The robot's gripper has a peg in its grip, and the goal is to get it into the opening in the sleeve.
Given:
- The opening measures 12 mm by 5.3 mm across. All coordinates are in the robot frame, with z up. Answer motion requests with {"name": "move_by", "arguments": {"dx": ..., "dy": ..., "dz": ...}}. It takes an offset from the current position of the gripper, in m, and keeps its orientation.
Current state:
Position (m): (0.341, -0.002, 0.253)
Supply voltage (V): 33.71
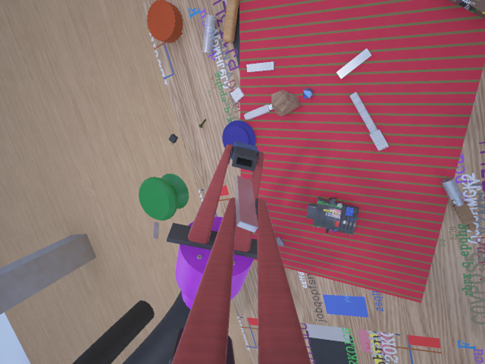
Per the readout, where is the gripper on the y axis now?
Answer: -0.002 m

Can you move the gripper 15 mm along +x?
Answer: {"name": "move_by", "arguments": {"dx": 0.015, "dy": 0.000, "dz": 0.000}}
